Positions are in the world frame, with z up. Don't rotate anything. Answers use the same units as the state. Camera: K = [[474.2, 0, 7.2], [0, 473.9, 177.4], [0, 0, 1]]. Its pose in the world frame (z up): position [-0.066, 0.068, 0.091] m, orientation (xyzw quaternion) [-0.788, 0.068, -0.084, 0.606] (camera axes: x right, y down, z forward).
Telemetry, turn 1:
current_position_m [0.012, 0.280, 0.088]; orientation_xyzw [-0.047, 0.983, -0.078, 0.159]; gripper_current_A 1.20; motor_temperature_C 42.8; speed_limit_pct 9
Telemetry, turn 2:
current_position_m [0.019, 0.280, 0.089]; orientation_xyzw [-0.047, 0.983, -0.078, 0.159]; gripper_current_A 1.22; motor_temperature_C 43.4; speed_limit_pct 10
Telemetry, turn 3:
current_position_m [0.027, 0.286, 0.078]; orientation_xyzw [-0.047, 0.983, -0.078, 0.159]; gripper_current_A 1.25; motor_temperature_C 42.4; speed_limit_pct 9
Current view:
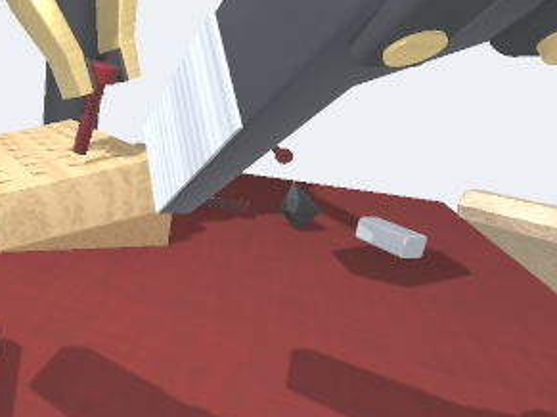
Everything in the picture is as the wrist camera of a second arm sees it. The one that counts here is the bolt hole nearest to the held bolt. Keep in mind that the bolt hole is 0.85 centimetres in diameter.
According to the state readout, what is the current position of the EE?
[0.027, 0.286, 0.078]

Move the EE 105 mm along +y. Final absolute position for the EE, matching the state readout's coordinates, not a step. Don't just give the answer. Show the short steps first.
Now at [0.027, 0.286, 0.078]
Move by [0.000, 0.105, 0.000]
x: 0.027 + 0.000 = 0.027
y: 0.286 + 0.105 = 0.391
z: 0.078 + 0.000 = 0.078
So: [0.027, 0.391, 0.078]
